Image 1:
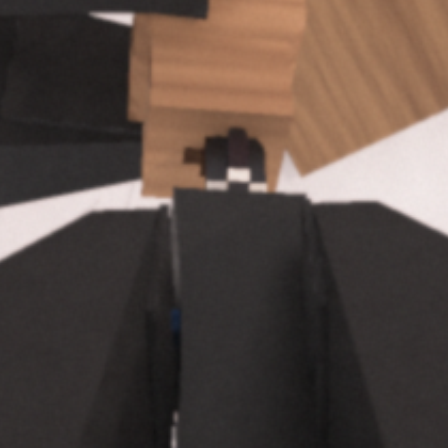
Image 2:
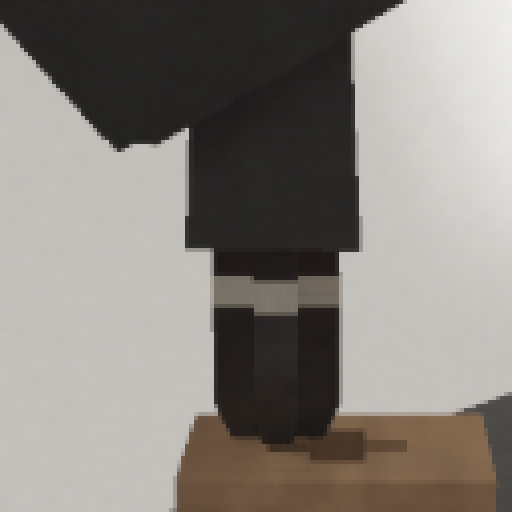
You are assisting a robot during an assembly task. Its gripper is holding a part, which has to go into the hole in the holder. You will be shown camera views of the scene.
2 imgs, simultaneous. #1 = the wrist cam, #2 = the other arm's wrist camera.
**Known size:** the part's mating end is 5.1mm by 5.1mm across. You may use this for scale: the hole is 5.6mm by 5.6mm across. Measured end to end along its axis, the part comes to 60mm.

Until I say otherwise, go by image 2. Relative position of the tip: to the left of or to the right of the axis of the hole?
left

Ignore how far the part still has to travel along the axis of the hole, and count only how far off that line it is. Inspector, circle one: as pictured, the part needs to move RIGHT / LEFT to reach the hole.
Right

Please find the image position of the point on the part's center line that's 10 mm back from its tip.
x=275, y=186

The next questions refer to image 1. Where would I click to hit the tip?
x=234, y=141

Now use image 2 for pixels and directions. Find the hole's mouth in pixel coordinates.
x=337, y=445

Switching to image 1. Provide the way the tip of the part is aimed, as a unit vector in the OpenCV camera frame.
[-0.06, -0.78, 0.62]

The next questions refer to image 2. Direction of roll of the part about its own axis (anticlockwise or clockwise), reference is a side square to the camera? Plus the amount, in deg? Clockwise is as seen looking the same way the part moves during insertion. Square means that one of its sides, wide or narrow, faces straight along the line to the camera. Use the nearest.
clockwise, 1°

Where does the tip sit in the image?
x=277, y=433

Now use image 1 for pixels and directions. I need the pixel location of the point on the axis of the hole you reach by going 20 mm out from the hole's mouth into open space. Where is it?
x=217, y=348

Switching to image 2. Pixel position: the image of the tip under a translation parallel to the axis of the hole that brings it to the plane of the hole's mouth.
x=277, y=437

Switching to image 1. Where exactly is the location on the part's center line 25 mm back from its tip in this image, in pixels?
x=241, y=389

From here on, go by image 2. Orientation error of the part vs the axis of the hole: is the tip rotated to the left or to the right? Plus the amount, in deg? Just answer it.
0°

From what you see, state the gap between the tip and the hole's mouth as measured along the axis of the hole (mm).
0 mm

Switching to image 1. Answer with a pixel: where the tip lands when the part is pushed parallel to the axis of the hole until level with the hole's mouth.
x=234, y=140

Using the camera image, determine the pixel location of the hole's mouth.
x=214, y=157

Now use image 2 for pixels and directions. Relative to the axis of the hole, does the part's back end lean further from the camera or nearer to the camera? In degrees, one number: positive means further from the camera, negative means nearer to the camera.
0

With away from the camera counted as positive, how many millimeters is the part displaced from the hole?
2 mm

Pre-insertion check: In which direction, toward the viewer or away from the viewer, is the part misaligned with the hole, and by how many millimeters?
Away from the viewer, 2 mm

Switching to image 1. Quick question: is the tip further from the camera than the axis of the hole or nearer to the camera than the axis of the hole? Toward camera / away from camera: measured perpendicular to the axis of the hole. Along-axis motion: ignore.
nearer

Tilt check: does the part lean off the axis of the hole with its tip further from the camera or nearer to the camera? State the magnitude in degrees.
0°
